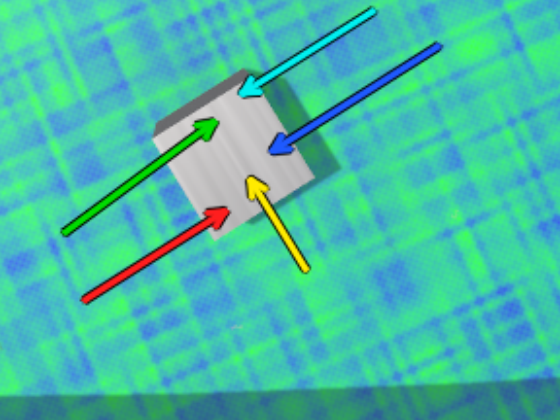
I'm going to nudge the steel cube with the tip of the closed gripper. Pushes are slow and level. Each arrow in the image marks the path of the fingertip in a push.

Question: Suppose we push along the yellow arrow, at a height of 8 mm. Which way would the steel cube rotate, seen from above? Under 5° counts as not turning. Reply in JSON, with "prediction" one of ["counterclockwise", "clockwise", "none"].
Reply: {"prediction": "none"}
